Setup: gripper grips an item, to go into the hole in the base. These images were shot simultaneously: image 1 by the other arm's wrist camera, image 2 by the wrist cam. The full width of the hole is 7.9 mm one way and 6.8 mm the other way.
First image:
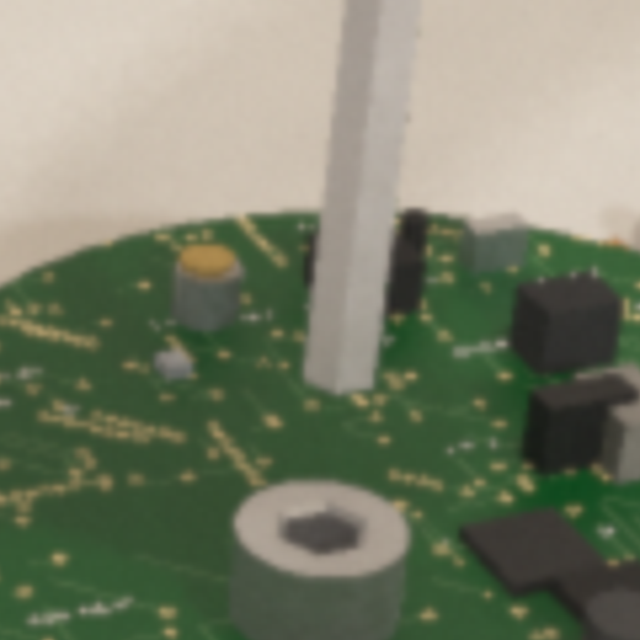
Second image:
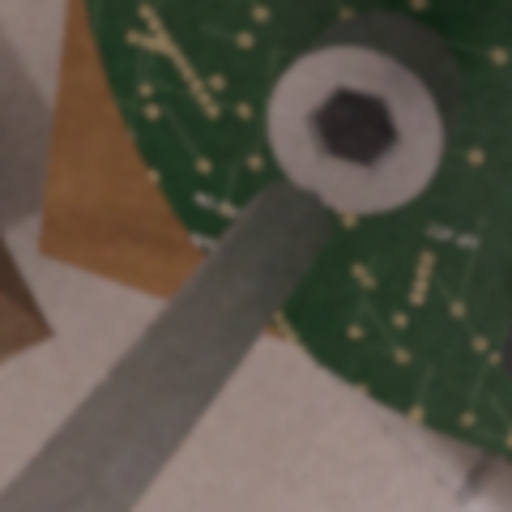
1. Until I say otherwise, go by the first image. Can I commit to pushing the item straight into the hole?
Not yet. Swing the item's rear end 2.8° away from the viewer, pivoting on its tip. Then slide it straight in.
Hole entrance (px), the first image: (322, 528)
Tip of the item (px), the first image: (339, 376)
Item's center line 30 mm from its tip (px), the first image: (374, 79)
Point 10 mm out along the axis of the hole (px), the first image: (332, 437)
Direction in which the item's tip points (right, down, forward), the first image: [0.01, 0.79, 0.61]
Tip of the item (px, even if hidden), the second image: (292, 215)
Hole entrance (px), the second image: (353, 131)
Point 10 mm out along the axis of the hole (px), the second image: (318, 180)
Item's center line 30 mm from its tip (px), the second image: (118, 438)
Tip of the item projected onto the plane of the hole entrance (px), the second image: (353, 131)
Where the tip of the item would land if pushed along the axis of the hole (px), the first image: (322, 528)
